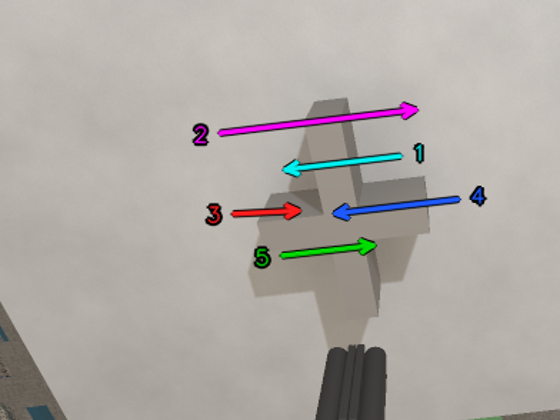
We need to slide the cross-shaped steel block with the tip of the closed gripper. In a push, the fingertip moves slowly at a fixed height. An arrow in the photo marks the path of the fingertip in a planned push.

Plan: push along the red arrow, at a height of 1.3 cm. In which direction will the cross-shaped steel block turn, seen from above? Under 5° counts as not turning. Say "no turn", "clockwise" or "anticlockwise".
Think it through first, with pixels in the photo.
The push goes from (233, 213) to (298, 210).
In the photo, it goes mostly right.
The center of mass is at (347, 212).
The push's line passes through the center of mass.
Pushing right, through the center of mass, slides it with almost no turn.
Answer: no turn
